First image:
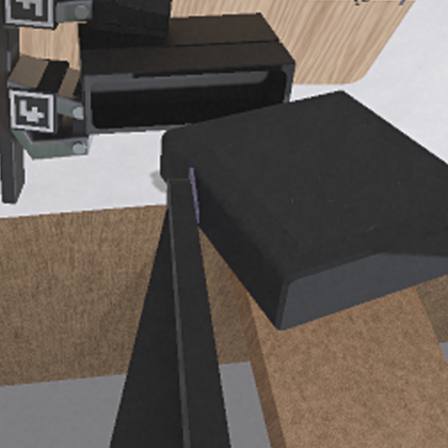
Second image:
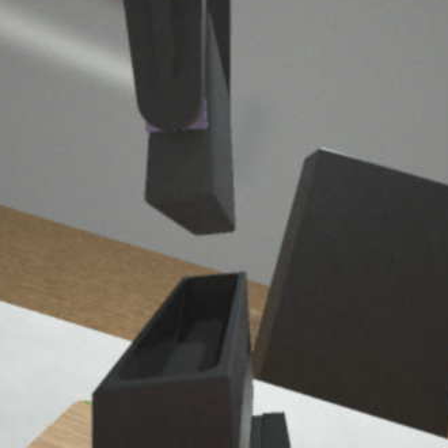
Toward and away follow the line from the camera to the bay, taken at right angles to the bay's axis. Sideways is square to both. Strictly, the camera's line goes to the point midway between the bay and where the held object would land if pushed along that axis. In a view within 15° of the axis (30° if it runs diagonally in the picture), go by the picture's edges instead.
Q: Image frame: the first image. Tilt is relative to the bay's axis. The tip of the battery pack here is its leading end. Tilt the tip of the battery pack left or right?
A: Right

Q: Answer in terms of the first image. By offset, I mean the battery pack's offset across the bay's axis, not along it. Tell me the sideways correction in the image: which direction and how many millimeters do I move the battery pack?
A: Left, 13 mm
